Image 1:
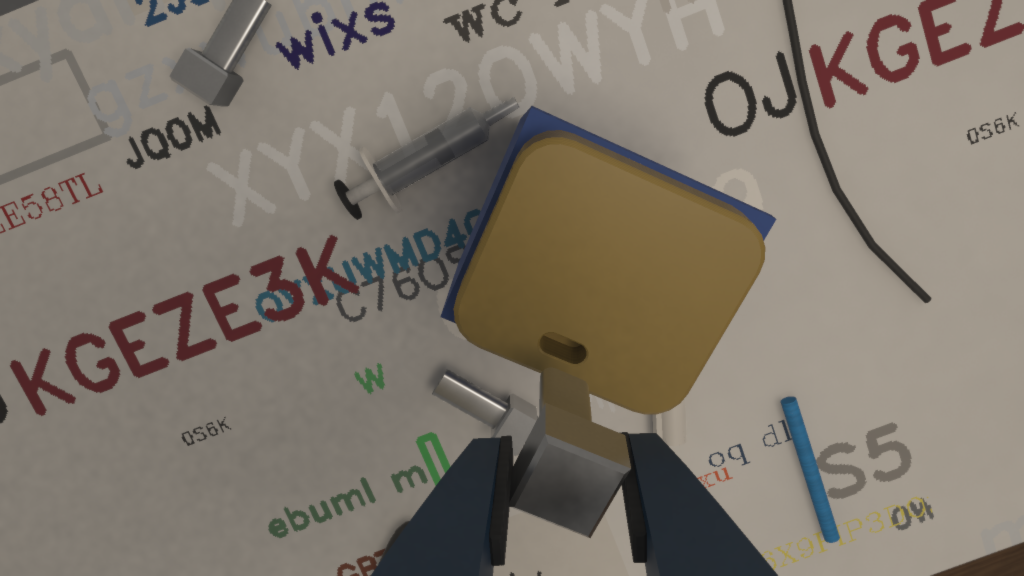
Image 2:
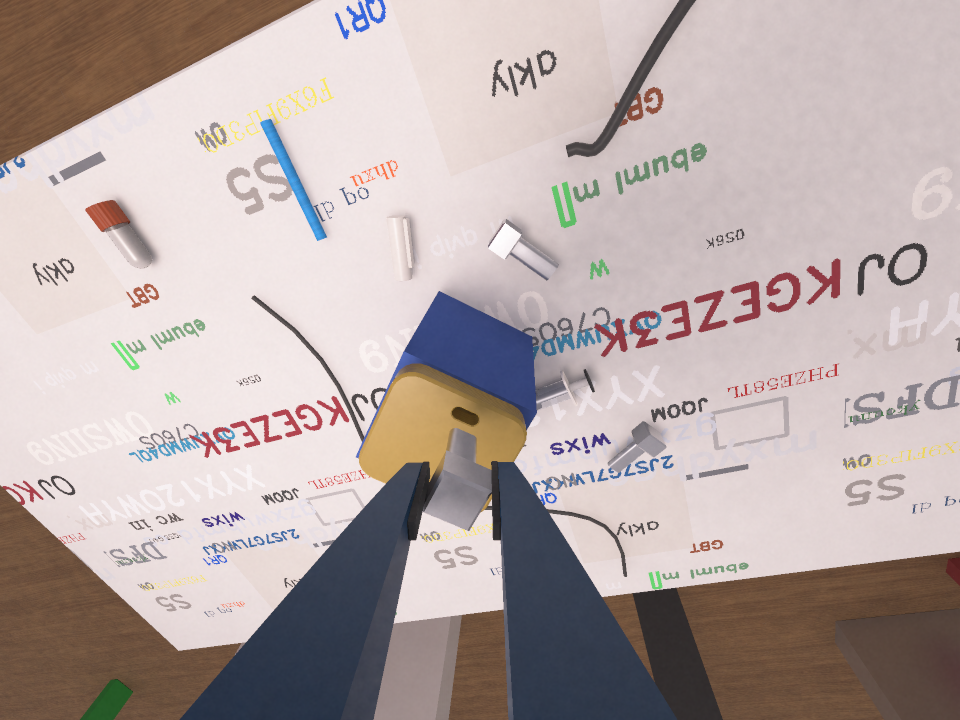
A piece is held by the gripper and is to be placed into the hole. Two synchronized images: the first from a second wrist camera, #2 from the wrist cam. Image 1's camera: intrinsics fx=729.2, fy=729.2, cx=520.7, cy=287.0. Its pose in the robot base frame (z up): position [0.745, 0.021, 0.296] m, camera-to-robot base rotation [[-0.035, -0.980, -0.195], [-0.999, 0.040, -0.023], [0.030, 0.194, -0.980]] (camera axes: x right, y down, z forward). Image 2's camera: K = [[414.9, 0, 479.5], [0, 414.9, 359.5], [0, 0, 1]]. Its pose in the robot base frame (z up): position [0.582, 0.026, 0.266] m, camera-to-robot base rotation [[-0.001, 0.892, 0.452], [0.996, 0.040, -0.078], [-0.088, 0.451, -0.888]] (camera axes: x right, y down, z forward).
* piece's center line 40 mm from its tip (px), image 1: (568, 481)
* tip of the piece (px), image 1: (564, 383)
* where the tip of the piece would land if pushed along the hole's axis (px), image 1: (563, 349)
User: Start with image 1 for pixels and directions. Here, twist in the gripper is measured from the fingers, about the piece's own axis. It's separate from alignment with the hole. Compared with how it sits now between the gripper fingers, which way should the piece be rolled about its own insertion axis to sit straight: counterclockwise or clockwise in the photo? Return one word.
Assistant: counterclockwise
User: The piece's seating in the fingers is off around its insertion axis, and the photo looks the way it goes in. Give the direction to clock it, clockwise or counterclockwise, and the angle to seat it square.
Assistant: counterclockwise, 27°
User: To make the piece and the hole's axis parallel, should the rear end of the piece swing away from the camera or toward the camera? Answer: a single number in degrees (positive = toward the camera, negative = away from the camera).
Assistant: 0
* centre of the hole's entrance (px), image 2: (465, 416)
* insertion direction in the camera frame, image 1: [0.04, -0.34, 0.94]
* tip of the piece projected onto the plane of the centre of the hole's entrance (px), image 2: (465, 416)
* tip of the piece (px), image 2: (463, 437)
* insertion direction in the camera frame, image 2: [0.01, -0.31, 0.95]
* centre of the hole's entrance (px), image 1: (563, 349)
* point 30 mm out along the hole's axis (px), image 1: (565, 405)
